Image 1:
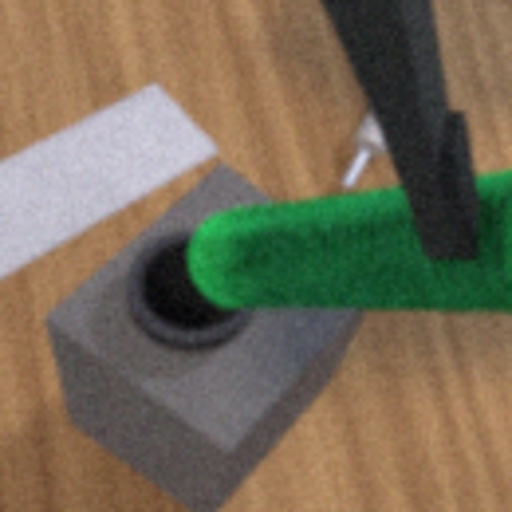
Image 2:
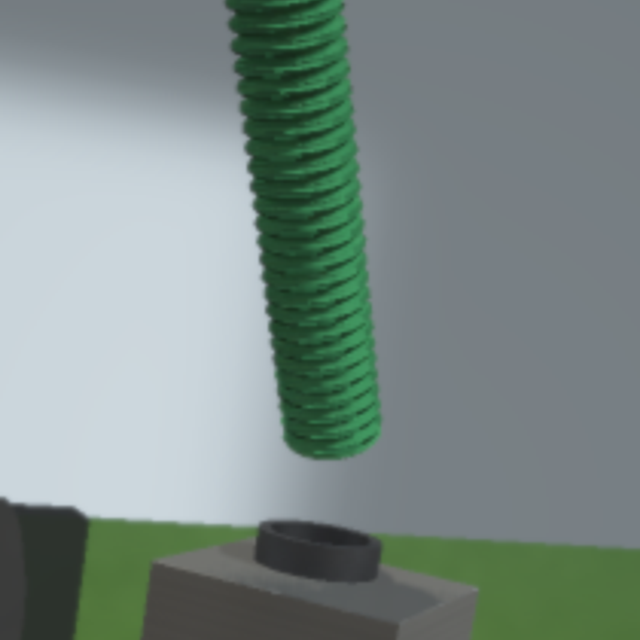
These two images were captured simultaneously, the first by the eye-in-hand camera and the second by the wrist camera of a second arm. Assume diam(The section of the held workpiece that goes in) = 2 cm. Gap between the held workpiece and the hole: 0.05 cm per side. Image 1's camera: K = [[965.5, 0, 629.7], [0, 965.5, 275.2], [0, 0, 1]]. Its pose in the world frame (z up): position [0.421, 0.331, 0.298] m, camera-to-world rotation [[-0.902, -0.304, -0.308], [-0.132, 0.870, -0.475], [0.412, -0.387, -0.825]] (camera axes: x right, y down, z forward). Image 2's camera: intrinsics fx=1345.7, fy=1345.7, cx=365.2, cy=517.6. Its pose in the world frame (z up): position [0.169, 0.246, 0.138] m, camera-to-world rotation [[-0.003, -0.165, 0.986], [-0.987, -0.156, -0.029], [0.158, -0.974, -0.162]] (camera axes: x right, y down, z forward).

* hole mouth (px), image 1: [194, 284]
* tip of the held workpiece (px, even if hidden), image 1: [237, 258]
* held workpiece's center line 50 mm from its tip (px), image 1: [373, 250]
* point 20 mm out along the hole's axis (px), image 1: [198, 245]
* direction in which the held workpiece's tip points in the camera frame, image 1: [-0.72, 0.01, 0.69]
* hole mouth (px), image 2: [320, 533]
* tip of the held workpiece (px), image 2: [333, 435]
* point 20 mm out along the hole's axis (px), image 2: [336, 437]
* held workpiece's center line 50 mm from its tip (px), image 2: [306, 193]
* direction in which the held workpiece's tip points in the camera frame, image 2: [0.08, 0.81, 0.58]
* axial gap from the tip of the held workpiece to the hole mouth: 21.1 mm
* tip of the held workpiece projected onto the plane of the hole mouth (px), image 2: [316, 539]
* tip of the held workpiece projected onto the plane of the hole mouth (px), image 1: [229, 297]
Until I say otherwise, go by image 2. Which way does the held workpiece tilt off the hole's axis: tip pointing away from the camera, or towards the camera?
away
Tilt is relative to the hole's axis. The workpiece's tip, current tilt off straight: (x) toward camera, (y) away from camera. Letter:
y
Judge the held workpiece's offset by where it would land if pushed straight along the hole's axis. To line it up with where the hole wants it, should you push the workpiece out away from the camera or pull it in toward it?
Push out
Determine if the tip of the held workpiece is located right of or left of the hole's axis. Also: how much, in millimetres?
left, 0.6 mm
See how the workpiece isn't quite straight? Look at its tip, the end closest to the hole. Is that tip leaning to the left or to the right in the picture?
Right
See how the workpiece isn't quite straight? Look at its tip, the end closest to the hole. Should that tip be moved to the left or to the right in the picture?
Left
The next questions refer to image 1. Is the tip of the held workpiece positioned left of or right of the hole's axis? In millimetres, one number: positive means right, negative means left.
7.3
